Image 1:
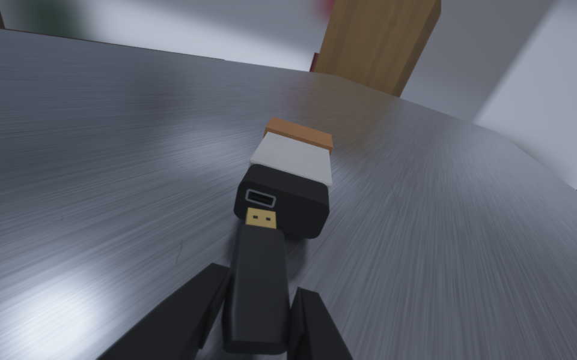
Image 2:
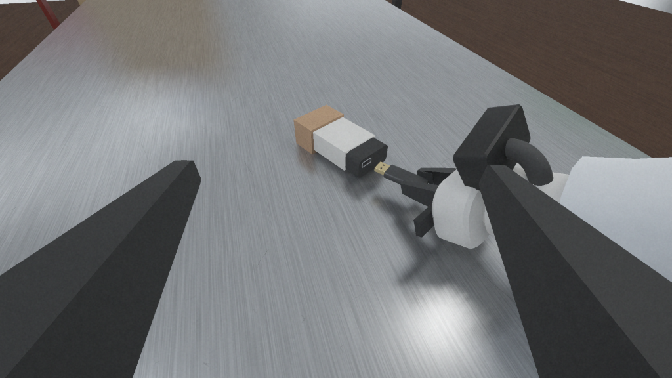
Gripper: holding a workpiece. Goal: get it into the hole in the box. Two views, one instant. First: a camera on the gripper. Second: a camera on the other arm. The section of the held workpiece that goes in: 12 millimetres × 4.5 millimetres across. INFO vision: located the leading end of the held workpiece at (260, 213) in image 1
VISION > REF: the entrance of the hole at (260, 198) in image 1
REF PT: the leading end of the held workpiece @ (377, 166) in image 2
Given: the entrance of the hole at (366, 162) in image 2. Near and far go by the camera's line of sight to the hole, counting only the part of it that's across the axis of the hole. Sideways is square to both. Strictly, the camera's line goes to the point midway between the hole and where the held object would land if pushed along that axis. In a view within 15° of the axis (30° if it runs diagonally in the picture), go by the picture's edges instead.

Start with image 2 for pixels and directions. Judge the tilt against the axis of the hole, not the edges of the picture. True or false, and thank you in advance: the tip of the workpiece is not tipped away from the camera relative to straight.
True
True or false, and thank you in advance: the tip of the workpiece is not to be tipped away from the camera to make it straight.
False
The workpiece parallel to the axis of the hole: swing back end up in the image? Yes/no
no
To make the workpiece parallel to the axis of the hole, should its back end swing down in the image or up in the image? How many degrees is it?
8° down
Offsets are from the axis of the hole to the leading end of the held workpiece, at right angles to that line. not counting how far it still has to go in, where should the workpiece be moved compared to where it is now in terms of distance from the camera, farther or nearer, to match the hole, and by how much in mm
nearer, 1.1 mm
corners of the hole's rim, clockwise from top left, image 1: (249, 190), (274, 198), (271, 205), (247, 198)
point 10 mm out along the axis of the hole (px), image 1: (255, 210)
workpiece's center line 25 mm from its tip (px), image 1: (259, 259)
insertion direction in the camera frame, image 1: [0.11, -0.48, 0.87]
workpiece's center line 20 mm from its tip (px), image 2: (394, 173)
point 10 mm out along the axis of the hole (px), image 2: (373, 167)
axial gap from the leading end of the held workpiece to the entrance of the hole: 12.1 mm
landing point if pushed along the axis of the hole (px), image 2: (368, 160)
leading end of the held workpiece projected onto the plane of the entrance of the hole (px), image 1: (266, 198)
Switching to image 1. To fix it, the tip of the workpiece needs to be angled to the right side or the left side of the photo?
It needs to be angled to the right side.
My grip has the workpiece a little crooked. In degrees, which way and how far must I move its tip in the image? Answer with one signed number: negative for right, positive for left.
-11°
